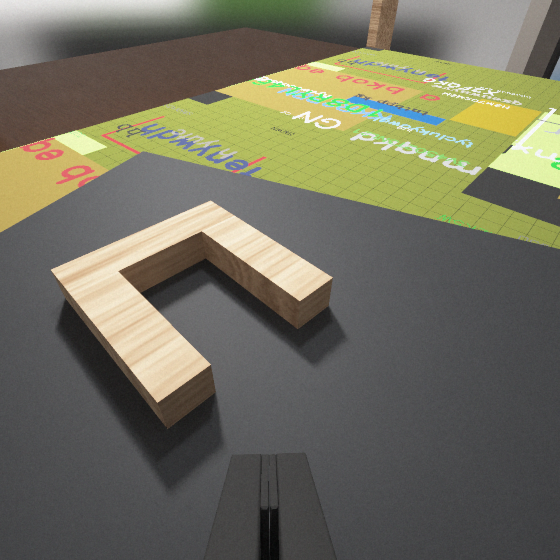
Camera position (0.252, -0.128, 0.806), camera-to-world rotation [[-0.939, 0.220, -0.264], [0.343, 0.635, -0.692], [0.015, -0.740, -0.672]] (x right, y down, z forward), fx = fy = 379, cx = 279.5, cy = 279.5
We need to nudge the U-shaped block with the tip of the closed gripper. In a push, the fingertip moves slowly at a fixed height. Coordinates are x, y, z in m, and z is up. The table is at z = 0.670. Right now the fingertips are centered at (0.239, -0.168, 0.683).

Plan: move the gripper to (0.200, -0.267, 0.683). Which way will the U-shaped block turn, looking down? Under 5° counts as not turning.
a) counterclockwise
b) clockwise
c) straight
a

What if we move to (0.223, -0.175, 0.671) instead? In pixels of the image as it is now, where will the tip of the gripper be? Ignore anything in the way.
(305, 463)

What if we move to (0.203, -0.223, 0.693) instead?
(307, 309)

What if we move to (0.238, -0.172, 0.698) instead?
(268, 453)

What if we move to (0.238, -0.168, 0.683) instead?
(272, 486)
